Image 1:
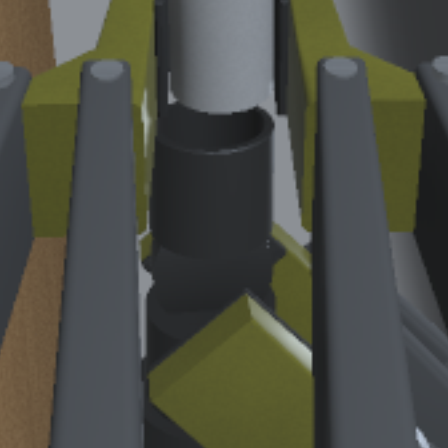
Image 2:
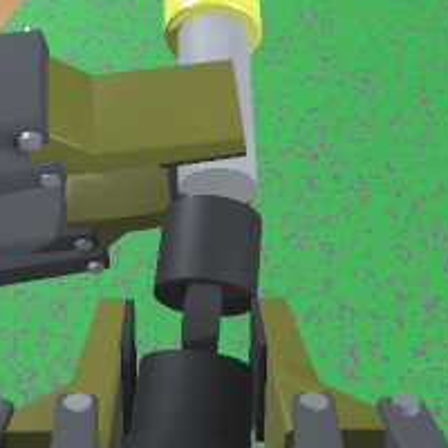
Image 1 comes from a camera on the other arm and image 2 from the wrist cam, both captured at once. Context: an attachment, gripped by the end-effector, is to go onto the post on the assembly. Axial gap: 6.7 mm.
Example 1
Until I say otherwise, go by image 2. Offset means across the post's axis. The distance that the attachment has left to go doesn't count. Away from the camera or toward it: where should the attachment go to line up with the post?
Toward it
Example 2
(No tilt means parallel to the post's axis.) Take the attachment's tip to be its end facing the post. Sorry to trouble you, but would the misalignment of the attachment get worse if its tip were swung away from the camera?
No
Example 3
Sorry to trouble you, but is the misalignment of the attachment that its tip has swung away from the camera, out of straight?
No
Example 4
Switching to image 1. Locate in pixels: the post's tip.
[221, 85]
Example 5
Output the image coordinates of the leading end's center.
[211, 122]
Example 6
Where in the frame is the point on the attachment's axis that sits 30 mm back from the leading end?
[210, 271]
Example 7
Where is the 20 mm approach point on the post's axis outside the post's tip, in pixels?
[223, 179]
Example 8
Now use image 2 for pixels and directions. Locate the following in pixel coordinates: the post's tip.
[217, 189]
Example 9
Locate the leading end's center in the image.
[212, 218]
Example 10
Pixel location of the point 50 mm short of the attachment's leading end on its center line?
[190, 435]
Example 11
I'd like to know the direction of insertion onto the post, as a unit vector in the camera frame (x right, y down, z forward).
[-0.01, -0.86, 0.51]
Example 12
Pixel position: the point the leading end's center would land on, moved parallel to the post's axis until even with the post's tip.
[212, 194]
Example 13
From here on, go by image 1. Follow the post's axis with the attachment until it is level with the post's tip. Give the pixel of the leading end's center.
[211, 89]
